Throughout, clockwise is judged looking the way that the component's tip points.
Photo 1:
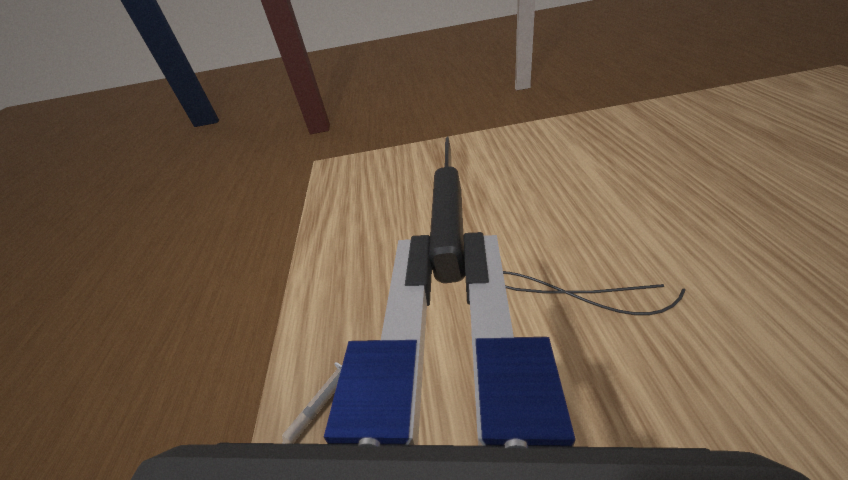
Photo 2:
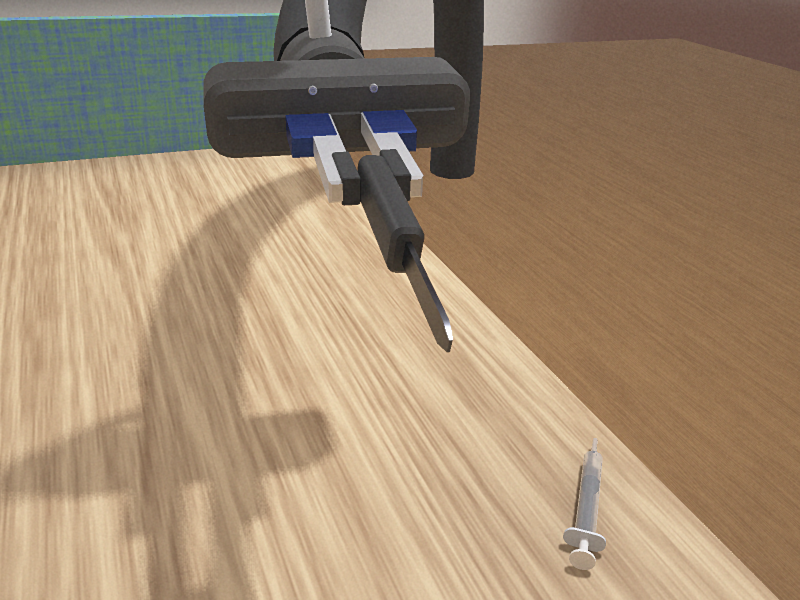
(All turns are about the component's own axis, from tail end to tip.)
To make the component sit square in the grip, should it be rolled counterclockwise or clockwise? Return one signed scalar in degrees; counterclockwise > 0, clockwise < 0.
-6

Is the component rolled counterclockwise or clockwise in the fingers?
counterclockwise

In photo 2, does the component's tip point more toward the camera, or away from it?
toward
